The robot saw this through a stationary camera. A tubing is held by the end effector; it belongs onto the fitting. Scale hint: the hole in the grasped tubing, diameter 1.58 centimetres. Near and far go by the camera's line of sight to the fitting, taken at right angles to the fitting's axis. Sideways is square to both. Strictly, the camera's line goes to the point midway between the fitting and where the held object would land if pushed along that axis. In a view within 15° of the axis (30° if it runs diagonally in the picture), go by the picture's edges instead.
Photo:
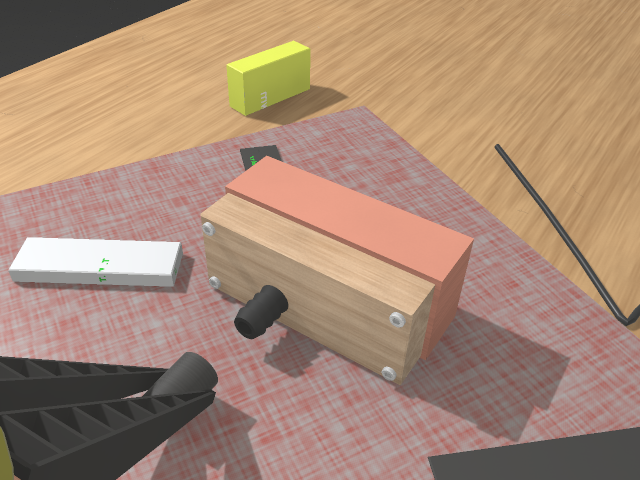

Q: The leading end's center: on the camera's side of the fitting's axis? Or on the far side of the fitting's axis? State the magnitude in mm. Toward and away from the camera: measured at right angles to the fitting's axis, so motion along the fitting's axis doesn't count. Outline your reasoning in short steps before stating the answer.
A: Leading end at [200, 368], fitting at [244, 328]
Gap along the axis ≈ 25.8 mm
Pushed straight on, it lands at [240, 329]
Its miss has a component of 4.1 px away from the camera
Scale that way ≈ 1.14 px/mm
Offset = 4.1 / 1.14 = 3.6 mm
Final answer: Far side, 3.6 mm

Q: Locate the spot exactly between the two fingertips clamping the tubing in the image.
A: [191, 385]

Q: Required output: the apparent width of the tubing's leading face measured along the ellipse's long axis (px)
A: 45 px

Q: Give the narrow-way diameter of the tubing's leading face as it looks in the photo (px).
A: 20 px

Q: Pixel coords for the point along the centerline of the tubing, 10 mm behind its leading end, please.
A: [184, 385]

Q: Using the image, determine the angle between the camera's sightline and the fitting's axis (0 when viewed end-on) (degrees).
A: 60°

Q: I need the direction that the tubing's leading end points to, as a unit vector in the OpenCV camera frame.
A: [0.51, -0.55, 0.66]

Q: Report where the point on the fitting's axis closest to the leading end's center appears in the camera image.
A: [205, 367]
